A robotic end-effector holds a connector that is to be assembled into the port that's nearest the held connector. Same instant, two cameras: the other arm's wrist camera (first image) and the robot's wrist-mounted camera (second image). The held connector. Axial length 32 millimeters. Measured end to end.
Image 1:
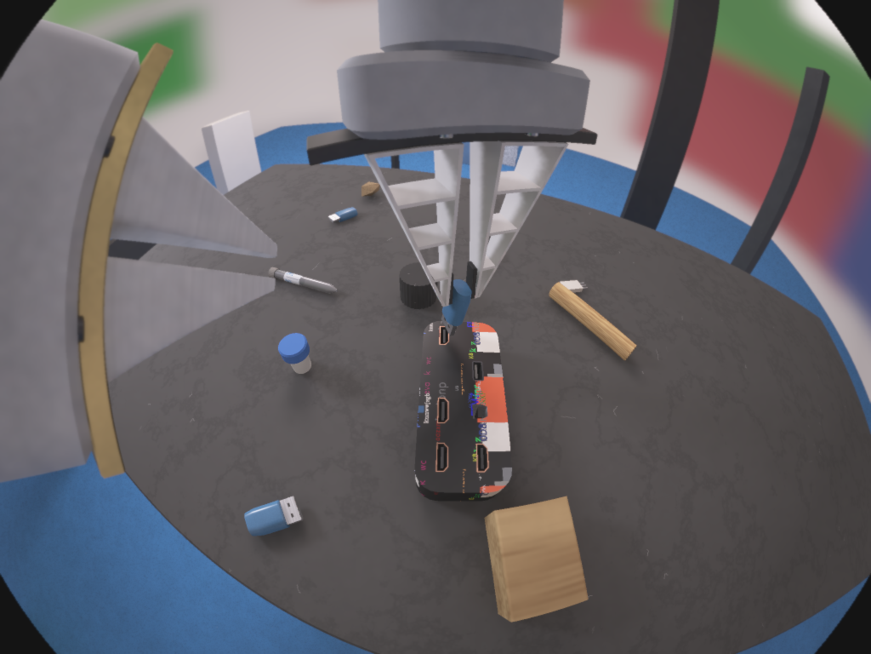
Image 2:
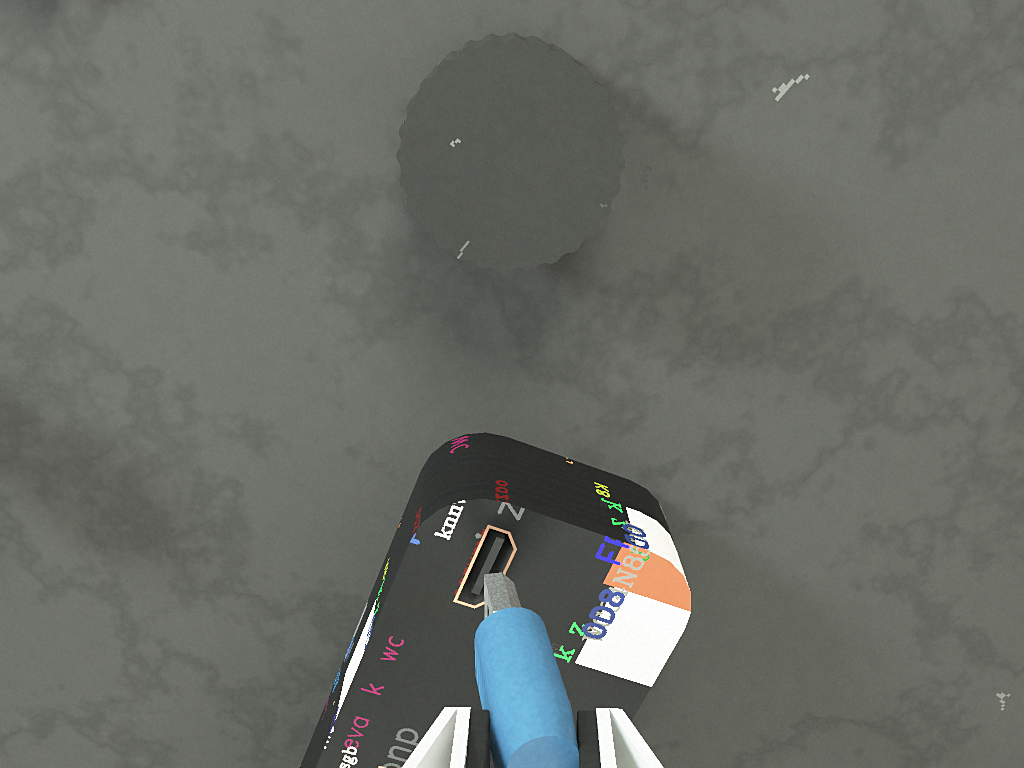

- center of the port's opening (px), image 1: (444, 335)
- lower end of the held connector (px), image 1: (448, 327)
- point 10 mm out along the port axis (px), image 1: (445, 324)
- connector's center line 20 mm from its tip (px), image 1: (456, 303)
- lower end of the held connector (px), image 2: (499, 609)
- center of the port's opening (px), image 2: (487, 569)
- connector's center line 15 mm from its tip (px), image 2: (517, 680)
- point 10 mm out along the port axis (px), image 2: (487, 608)
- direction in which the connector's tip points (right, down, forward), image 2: [-0.18, -0.42, 0.89]
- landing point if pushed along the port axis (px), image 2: (498, 576)
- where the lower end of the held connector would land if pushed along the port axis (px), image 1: (447, 336)

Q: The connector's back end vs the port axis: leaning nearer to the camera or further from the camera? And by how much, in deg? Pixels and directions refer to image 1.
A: further, 2 deg

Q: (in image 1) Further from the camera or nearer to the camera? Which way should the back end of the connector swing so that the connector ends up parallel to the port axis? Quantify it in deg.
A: nearer, 2 deg

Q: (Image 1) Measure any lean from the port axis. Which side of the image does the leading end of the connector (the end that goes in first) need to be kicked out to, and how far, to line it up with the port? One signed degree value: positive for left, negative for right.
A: -9°

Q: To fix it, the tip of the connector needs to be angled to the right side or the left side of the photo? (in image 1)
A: It needs to be angled to the right side.

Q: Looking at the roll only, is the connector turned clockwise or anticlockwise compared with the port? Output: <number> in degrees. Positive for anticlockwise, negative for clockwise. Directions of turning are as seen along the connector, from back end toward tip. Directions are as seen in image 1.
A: +22

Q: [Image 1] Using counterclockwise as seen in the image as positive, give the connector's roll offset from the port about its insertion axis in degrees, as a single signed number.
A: 22

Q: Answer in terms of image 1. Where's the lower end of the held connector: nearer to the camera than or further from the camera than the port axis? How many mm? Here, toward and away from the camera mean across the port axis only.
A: nearer, 0.6 mm

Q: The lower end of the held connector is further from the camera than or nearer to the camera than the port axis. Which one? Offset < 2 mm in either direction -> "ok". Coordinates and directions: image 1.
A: ok

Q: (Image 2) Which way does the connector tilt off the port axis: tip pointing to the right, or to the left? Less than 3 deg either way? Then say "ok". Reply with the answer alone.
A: left

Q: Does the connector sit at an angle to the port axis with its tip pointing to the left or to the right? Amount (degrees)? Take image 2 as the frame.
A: left, 9 deg
